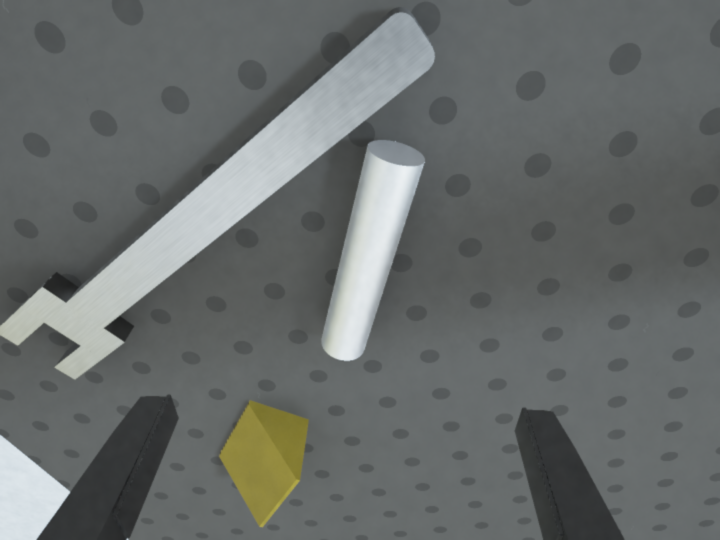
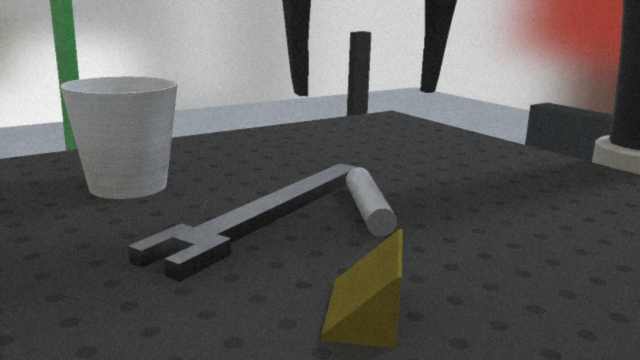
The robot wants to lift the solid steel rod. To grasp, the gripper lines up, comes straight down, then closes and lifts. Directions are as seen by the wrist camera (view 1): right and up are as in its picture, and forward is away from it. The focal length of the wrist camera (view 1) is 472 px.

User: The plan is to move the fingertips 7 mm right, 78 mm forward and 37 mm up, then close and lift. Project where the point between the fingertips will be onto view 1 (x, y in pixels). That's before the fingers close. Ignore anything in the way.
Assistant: (367, 275)

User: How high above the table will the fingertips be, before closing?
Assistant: 8 mm

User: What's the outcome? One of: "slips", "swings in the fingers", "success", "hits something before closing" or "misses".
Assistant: success

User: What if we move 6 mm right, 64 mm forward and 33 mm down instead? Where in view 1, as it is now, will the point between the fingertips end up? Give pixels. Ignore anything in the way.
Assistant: (364, 444)

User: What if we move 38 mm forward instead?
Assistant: (348, 380)
